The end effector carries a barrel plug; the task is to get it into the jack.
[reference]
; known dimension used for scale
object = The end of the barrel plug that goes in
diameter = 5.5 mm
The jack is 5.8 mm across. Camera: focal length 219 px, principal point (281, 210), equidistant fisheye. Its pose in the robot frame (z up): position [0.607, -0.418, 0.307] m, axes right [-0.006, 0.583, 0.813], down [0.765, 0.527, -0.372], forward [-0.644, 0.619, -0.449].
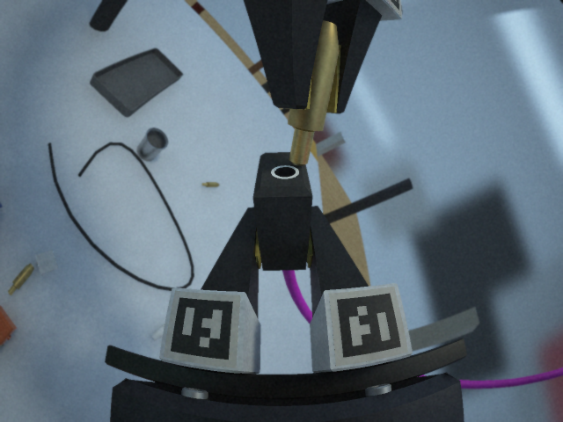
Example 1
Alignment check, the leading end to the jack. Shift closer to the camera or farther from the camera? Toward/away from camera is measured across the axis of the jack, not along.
closer
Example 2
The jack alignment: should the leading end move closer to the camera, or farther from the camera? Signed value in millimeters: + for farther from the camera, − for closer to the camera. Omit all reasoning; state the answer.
-4
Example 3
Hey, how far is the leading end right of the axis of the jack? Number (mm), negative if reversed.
4
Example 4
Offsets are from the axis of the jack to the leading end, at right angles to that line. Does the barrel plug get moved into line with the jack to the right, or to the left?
left
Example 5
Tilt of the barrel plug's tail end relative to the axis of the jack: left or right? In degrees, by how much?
10 degrees right
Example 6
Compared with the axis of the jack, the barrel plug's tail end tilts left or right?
right
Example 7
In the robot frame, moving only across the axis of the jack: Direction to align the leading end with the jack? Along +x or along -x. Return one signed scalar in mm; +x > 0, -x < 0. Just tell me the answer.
4
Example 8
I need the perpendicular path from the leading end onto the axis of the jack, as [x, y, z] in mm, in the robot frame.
[4.0, -2.7, -2.6]
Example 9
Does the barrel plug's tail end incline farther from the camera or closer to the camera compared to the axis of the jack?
farther
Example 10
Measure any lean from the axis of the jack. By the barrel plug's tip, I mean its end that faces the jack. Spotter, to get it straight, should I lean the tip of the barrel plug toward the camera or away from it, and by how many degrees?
Away from the camera, 7°
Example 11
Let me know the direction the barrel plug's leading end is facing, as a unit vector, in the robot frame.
[0.30, 0.68, -0.67]
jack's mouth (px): (285, 171)
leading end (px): (297, 163)
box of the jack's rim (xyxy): [274, 167, 295, 177]
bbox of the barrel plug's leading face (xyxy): [291, 161, 304, 166]
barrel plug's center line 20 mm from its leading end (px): (311, 94)
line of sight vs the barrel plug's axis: 71 degrees
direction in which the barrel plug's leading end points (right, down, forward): [-0.15, 0.84, 0.53]
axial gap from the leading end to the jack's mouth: 1 mm
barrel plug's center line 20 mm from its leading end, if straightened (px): (298, 93)
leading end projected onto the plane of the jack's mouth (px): (297, 165)
